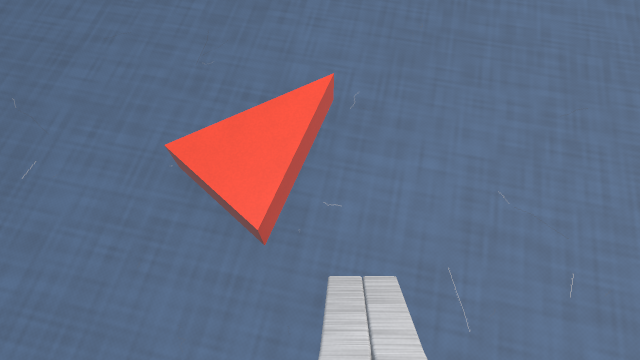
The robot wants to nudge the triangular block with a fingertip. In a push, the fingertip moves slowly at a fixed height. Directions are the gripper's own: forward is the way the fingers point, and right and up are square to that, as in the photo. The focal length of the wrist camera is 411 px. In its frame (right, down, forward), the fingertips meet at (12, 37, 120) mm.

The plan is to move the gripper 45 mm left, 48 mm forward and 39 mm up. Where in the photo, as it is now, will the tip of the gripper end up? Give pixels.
(229, 129)

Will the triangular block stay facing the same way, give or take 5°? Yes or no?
No

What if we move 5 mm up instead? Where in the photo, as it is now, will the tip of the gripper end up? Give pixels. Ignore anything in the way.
(361, 295)

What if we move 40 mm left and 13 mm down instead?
(228, 340)

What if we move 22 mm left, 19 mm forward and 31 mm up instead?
(286, 185)

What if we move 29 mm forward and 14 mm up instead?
(355, 217)
